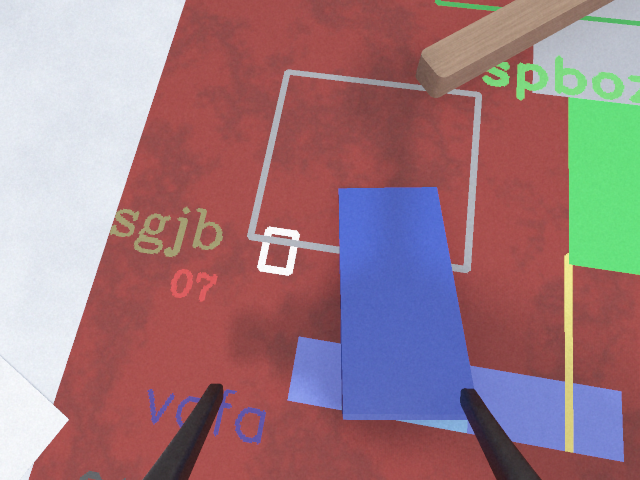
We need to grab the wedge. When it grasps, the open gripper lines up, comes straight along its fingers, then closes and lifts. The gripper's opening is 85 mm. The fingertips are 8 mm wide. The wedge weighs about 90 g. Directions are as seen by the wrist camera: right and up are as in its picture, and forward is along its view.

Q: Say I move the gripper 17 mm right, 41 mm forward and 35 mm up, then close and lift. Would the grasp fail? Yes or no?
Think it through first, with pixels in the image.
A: Open fingertips: (281, 282) and (467, 284)
Their height above the table: 14 mm
Way in: clear.
The fingers overlap it by 9 mm from their tips.
Width at the pads: 51 mm
Once gripped, the pads press on it about 5° from head-on.
Weight: about 90 g
Center of mass: (397, 320)
The pads can hold that.
Answer: No
